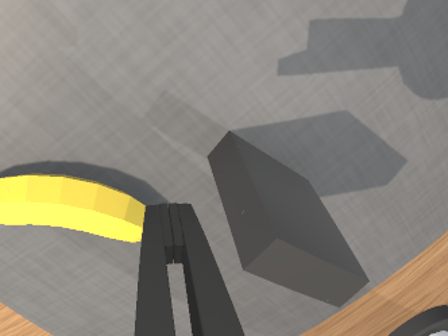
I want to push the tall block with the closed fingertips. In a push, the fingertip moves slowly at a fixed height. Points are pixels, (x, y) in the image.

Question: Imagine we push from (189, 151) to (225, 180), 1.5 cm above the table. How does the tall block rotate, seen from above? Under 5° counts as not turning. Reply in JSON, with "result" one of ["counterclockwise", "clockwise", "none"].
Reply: {"result": "counterclockwise"}
